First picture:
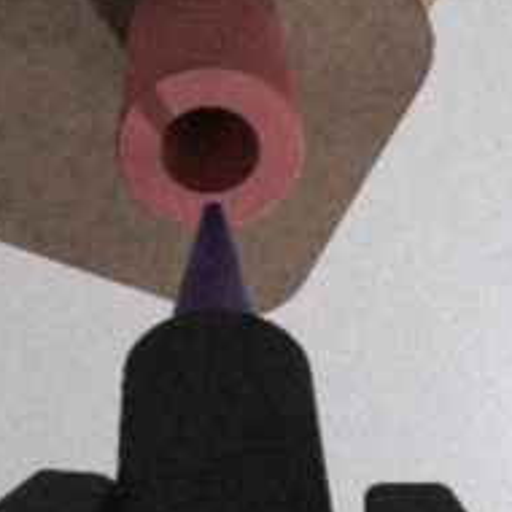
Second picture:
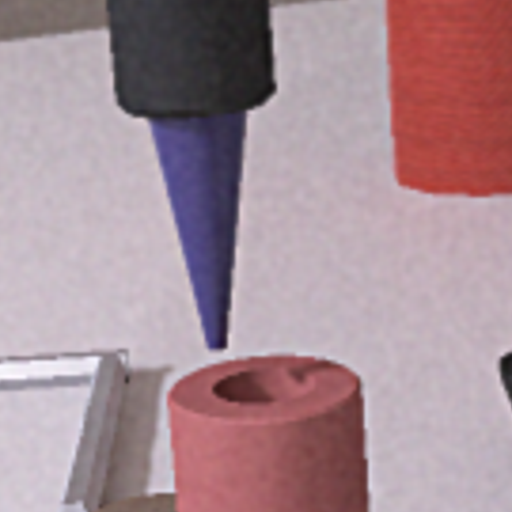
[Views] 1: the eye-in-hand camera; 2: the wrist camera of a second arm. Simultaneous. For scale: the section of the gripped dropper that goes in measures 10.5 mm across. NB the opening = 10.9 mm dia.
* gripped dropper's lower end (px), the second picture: (217, 347)
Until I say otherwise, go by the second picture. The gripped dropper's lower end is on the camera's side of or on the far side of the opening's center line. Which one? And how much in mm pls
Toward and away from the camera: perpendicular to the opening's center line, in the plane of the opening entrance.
1 mm to the far side
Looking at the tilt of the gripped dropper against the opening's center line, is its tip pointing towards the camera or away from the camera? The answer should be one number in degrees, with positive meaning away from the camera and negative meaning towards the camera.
-1
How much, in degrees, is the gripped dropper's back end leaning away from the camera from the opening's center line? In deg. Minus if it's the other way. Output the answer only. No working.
1
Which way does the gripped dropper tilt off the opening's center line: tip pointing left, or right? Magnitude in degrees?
0°
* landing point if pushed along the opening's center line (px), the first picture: (212, 187)
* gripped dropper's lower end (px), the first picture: (213, 209)
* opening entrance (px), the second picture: (264, 385)
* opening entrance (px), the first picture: (209, 151)
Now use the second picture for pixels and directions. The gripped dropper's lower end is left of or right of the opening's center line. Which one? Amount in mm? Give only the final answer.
5 mm left
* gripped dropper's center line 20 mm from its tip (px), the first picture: (215, 332)
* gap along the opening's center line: 4 mm
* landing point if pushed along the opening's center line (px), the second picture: (220, 387)
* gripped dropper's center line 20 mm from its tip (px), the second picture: (201, 160)
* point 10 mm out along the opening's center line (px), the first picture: (212, 202)
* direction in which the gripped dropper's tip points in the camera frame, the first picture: [-0.20, -0.47, 0.86]
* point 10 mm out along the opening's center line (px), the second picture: (257, 294)
